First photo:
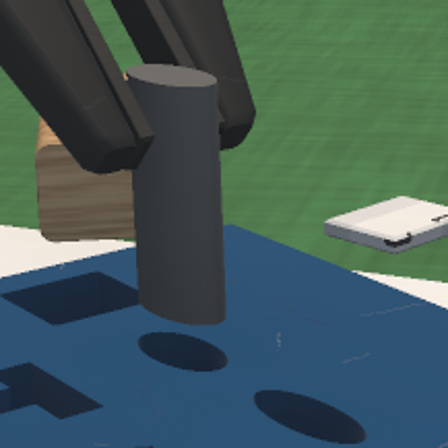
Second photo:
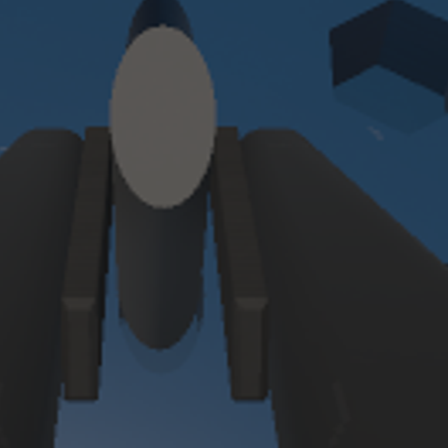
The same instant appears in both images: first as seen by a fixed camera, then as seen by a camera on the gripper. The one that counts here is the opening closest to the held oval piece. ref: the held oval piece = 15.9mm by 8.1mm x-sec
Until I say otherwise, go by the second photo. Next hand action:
It's lined up and straight, so slide it straight in.
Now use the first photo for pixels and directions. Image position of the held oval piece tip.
[181, 307]
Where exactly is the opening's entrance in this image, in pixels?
[182, 351]
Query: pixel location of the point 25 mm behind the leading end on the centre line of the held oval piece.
[172, 113]
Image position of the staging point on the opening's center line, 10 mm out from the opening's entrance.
[178, 276]
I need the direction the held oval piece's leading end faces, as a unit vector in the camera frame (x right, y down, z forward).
[0.02, 0.96, 0.27]
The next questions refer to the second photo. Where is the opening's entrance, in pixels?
[161, 294]
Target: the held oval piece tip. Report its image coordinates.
[159, 270]
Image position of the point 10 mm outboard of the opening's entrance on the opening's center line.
[161, 252]
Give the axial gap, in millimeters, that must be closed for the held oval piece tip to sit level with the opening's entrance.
5.9 mm
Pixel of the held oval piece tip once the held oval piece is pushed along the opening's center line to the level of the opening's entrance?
[158, 294]
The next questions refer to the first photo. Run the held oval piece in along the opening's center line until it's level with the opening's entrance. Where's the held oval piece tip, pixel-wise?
[183, 350]
